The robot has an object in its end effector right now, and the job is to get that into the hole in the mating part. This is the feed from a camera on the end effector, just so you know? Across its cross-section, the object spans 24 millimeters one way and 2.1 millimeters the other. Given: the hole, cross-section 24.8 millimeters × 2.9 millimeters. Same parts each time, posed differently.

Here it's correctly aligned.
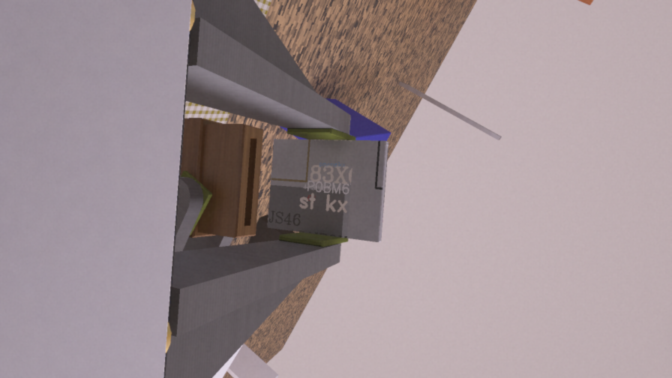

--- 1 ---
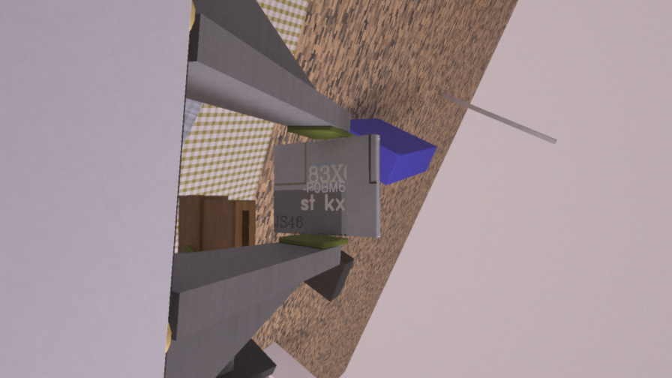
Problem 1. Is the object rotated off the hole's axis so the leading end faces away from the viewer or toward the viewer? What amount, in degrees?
away, 1 degree
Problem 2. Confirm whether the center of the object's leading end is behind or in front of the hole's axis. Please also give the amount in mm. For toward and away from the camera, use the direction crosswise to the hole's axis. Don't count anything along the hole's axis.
in front, 1.9 mm
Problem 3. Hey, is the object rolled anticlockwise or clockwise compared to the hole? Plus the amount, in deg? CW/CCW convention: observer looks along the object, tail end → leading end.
0 degrees
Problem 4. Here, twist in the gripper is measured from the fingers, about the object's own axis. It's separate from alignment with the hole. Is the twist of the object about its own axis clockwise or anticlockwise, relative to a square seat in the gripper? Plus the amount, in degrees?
0 degrees
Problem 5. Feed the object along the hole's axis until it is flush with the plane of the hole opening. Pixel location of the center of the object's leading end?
[244, 189]
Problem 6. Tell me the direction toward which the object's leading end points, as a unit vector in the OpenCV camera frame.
[-0.83, 0.03, 0.56]

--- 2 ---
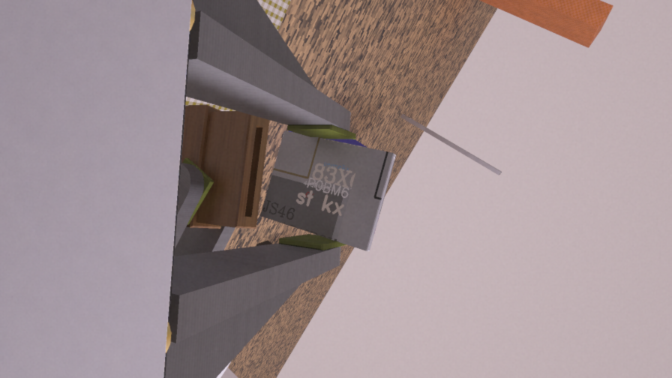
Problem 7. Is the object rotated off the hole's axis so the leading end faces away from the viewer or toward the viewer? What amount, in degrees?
0 degrees
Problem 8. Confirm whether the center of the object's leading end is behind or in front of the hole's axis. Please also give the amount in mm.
behind, 3.0 mm
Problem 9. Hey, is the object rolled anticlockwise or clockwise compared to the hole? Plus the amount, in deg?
clockwise, 2 degrees
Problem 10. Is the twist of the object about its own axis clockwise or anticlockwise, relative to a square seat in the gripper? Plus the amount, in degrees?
clockwise, 7 degrees
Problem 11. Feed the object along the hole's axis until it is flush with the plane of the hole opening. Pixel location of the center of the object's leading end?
[260, 172]
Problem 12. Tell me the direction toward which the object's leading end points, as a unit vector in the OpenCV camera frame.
[-0.87, -0.23, 0.44]

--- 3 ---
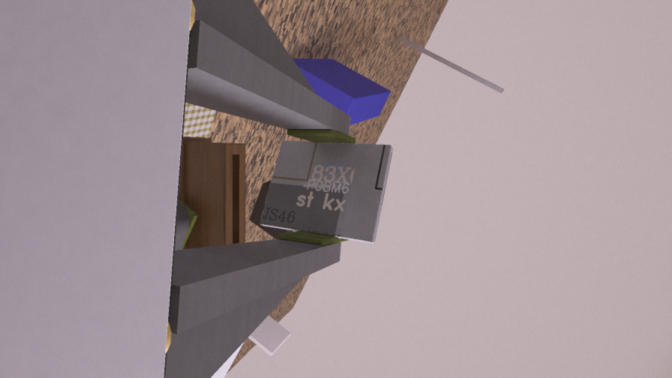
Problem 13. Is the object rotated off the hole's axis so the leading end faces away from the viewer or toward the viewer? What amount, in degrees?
away, 1 degree
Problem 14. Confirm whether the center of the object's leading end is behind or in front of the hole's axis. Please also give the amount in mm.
behind, 3.2 mm
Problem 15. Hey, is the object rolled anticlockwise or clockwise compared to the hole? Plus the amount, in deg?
clockwise, 22 degrees
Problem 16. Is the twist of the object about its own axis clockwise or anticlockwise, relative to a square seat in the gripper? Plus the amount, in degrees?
clockwise, 16 degrees
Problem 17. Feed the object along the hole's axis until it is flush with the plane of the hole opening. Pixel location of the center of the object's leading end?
[245, 180]
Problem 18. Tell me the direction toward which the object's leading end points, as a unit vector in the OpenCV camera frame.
[-0.89, -0.09, 0.45]
